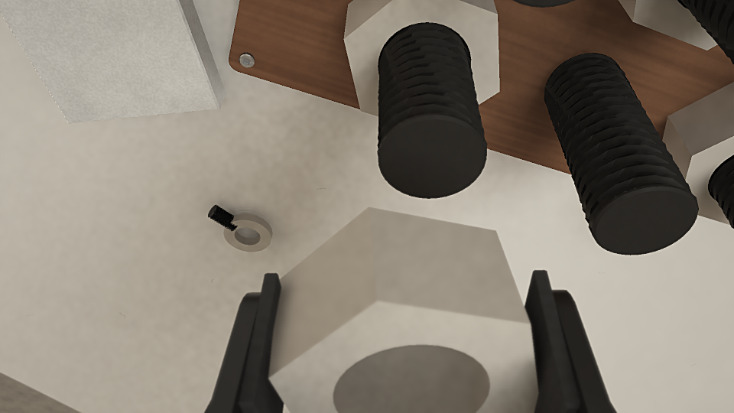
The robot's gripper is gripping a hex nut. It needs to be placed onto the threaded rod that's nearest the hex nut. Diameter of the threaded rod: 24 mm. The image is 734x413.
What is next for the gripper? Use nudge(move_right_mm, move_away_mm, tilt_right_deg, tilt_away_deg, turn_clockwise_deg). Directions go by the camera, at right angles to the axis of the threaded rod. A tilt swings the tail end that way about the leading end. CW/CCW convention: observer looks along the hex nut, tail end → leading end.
nudge(7.8, -7.0, -5, 6, 0)
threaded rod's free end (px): [432, 161]
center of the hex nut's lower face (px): [398, 297]
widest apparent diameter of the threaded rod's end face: 103 px
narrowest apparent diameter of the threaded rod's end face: 78 px
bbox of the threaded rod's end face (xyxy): [381, 119, 483, 198]
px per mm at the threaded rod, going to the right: 4.7
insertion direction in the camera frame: [0.03, -0.70, 0.71]
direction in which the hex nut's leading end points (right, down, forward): [-0.05, -0.61, 0.79]
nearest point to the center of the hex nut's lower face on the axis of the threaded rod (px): [441, 271]
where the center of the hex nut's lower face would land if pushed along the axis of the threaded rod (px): [397, 187]
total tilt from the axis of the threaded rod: 8°
